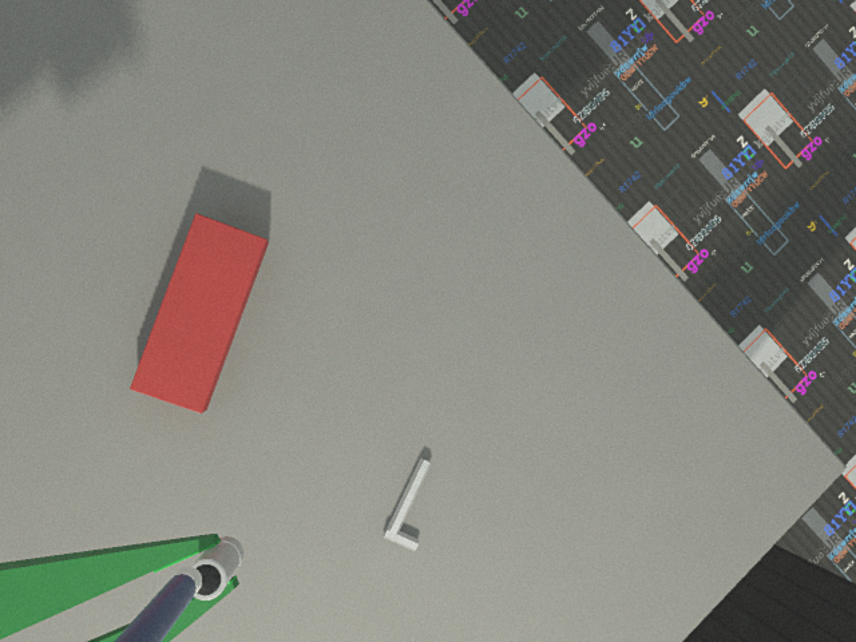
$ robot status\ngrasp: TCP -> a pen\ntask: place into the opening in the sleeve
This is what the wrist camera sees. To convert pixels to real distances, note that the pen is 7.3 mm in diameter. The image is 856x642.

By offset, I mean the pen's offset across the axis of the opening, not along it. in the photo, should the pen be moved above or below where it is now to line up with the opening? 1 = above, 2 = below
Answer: 2
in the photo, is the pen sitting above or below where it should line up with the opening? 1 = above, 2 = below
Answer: 1
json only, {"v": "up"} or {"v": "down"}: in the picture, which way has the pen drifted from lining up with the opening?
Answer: {"v": "up"}
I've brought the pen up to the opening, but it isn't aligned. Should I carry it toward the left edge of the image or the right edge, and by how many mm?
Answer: The right edge, 2.6 mm
